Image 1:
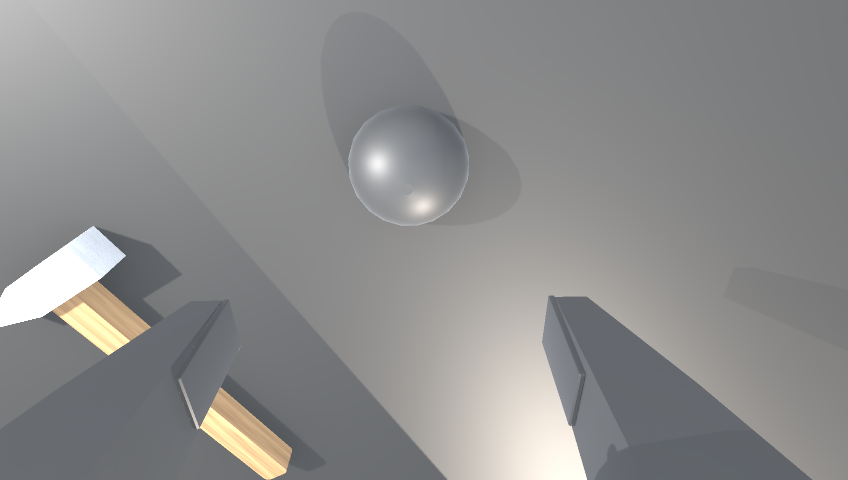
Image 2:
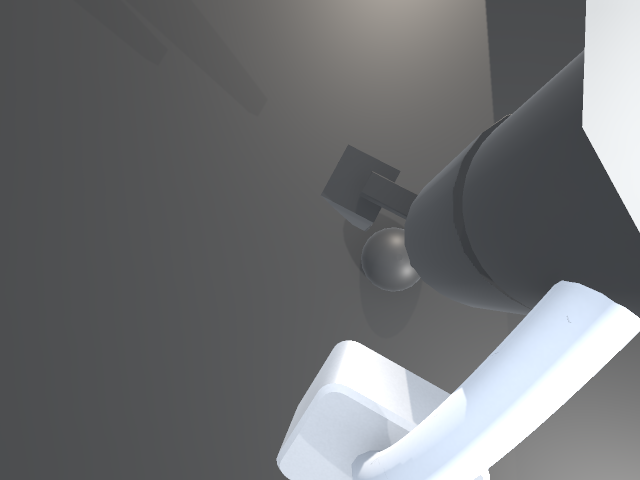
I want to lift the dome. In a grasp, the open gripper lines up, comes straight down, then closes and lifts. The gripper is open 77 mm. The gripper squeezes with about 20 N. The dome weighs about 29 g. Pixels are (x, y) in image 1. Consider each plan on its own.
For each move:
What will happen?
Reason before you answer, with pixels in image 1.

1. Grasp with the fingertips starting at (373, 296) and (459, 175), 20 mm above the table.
Way in: a finger hits the dome at (447, 167).
Answer: A finger hits the dome on the way in.

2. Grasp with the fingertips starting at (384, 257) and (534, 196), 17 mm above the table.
Way in: clear.
Between the pads: nothing. They close 2 mm to the side of it.
Answer: The fingers miss it, and close on air.
